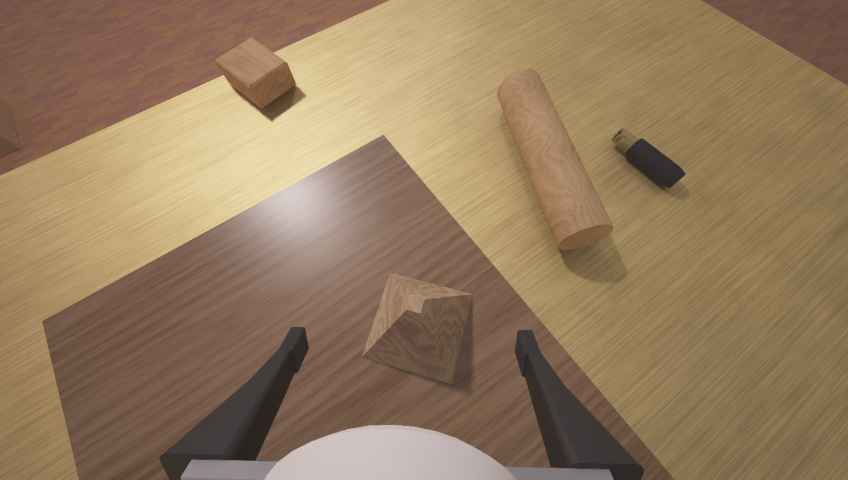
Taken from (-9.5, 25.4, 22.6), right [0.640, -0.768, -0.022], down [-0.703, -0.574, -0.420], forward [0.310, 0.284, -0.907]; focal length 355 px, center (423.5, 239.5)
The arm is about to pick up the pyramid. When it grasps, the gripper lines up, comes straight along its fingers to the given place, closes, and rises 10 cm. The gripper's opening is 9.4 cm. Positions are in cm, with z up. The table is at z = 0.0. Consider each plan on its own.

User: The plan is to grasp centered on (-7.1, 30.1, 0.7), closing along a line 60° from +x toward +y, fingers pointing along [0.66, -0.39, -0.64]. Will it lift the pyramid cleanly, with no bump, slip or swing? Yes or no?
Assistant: No

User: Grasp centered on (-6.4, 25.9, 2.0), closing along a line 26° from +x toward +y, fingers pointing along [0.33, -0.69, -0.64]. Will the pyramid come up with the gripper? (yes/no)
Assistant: no

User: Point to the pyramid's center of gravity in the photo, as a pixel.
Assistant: (418, 319)
